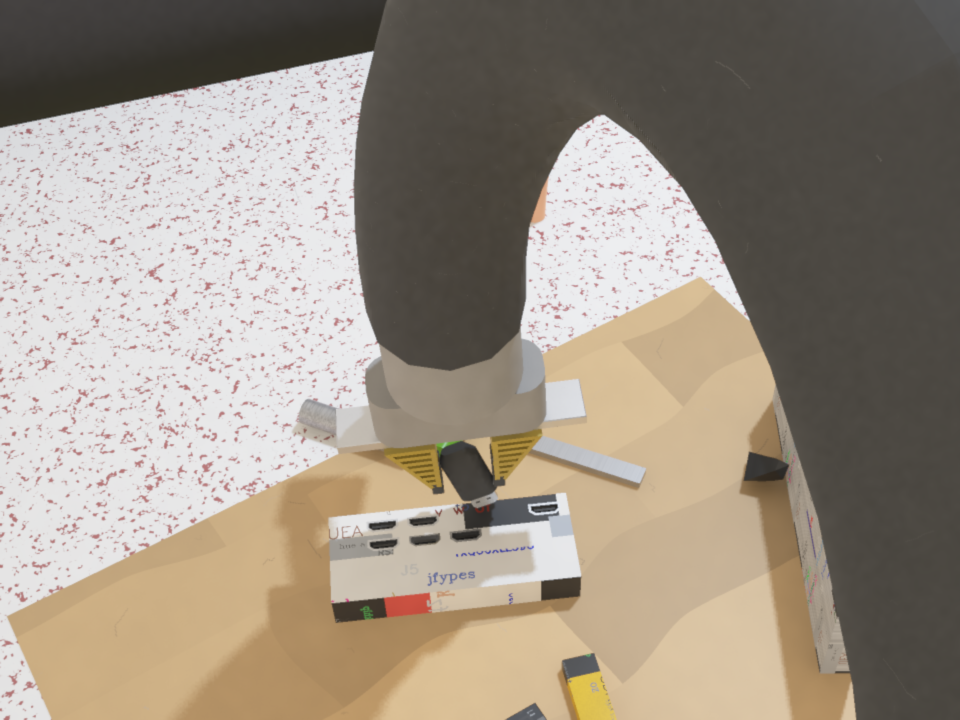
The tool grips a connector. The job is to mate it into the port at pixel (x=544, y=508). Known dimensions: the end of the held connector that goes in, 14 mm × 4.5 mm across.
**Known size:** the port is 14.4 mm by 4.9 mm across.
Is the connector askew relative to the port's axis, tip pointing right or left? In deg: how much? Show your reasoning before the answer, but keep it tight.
Tip at (486, 502)
30 mm back along its center line: (463, 465)
If it were straight, that would be at (484, 466)
The difference has a component of 20.6 px left
At about 1.97 px/mm, that's 20.6 / 1.97 = 10.5 mm
Its upper end leans asin(10.5 / 30) = 20° that way, so its tip points right
Answer: right, 20°
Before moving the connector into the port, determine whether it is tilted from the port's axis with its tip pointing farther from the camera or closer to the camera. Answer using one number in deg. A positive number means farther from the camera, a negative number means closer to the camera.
-5
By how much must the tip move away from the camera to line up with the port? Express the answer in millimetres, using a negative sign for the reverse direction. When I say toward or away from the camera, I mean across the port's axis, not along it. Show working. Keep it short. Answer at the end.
Tip at (486, 502), port at (544, 508)
Gap along the axis ≈ 2.7 mm
Pushed straight in, it lands at (486, 505)
Its miss has a component of 4.6 px farther from the camera
Scale that way ≈ 1.55 px/mm
Offset = 4.6 / 1.55 = 3.0 mm
Answer: -3.0
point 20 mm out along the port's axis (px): (544, 485)
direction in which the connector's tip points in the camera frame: [0.38, 0.68, 0.63]
